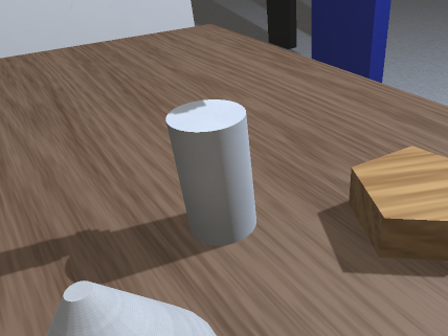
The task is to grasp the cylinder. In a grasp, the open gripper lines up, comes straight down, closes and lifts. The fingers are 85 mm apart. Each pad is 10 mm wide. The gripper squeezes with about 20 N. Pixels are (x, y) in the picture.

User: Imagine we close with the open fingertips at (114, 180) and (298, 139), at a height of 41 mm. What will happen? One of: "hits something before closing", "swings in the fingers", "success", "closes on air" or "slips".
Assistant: success
